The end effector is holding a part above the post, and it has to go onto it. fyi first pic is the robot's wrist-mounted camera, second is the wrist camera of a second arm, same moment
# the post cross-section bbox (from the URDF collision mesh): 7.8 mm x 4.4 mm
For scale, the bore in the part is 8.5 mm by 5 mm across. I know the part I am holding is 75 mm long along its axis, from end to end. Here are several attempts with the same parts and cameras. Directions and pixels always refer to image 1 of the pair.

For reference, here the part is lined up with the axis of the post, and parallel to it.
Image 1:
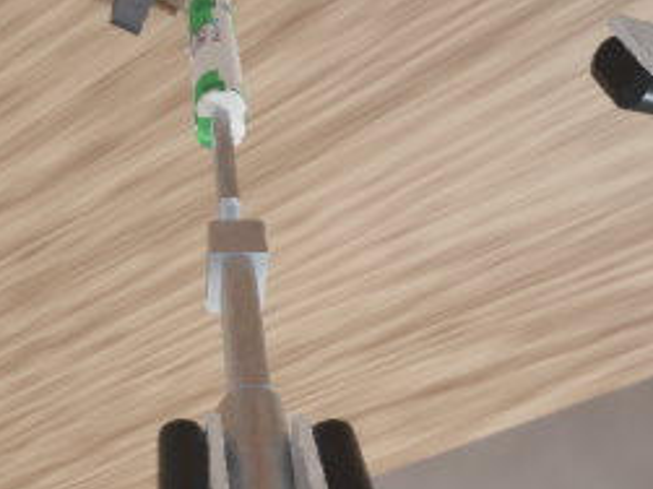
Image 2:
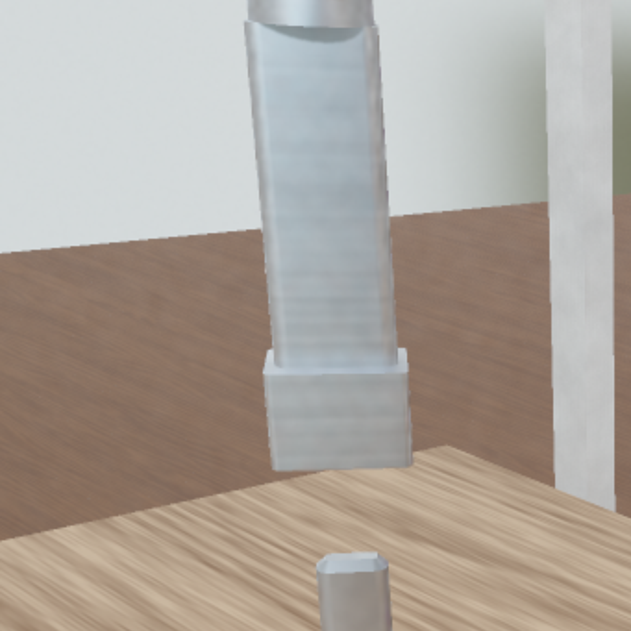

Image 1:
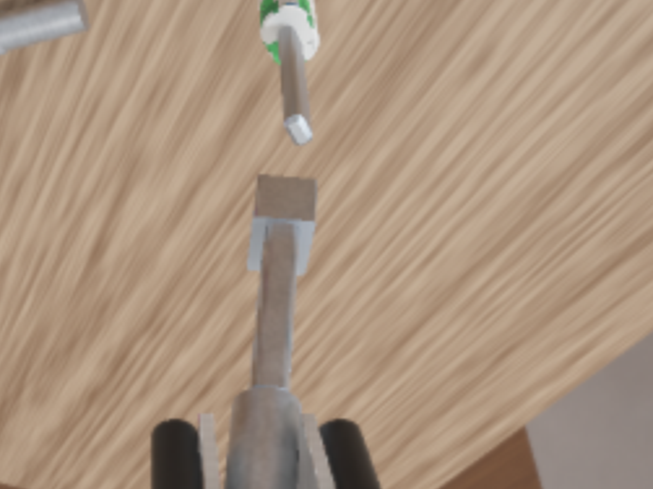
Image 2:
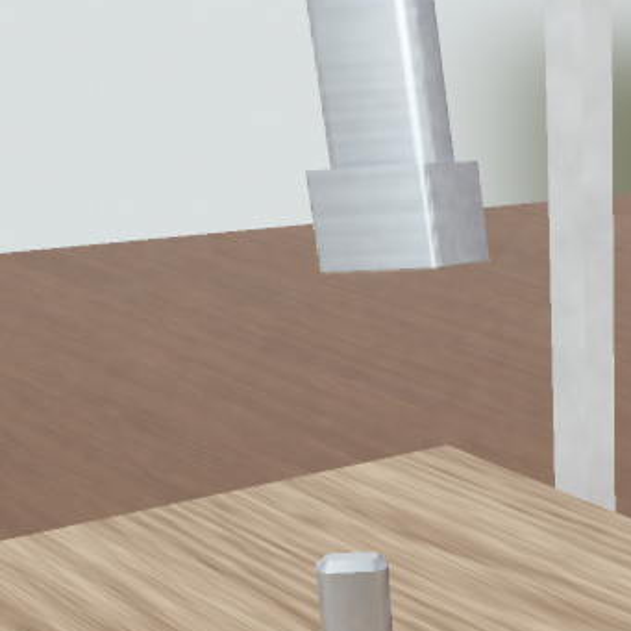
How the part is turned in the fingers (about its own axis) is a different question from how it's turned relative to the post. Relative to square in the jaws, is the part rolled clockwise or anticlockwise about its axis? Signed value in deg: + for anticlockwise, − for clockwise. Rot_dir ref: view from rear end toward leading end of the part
1

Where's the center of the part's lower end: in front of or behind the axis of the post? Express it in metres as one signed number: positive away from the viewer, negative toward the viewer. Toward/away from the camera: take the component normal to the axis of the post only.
-0.0067

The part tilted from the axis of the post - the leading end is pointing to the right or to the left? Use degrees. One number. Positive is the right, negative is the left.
6

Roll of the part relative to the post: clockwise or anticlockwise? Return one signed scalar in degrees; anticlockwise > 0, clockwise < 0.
-33

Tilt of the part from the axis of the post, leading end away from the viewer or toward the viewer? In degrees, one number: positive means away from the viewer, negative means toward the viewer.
-7
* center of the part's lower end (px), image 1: (283, 204)
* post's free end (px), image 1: (298, 133)
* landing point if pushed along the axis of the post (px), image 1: (277, 108)
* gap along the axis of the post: 0.0324 m

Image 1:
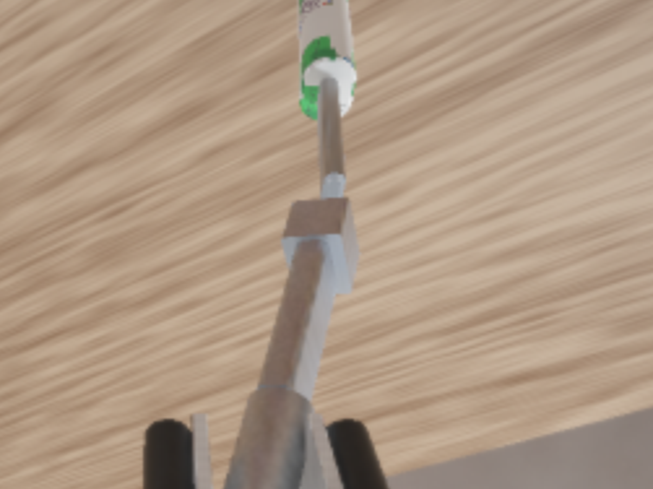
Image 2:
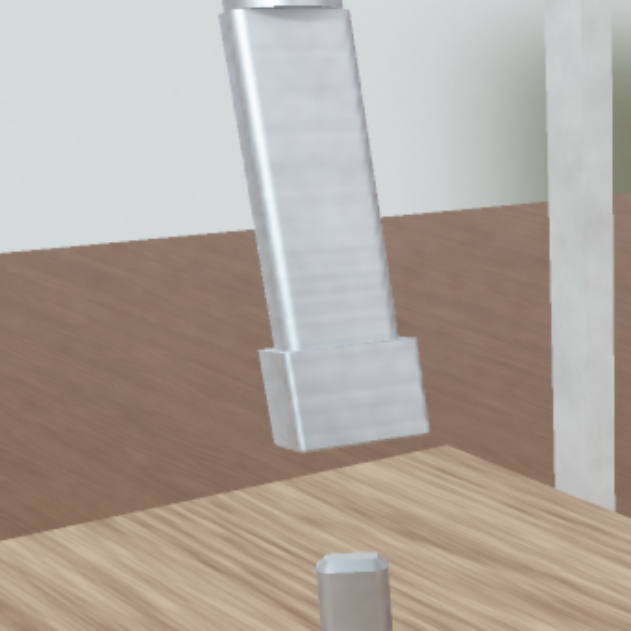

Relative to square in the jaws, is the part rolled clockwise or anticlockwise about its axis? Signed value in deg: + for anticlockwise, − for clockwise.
19

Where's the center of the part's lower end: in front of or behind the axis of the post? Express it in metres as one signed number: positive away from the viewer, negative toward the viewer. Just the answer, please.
-0.0013

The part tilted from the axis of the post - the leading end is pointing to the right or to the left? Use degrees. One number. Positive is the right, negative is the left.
11

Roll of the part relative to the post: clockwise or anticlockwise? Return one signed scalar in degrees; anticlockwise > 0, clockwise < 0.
18

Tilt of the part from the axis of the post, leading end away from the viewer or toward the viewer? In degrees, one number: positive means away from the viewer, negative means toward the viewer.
-3
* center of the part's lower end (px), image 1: (326, 228)
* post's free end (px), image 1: (333, 193)
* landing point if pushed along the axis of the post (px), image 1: (324, 188)
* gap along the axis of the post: 0.0131 m
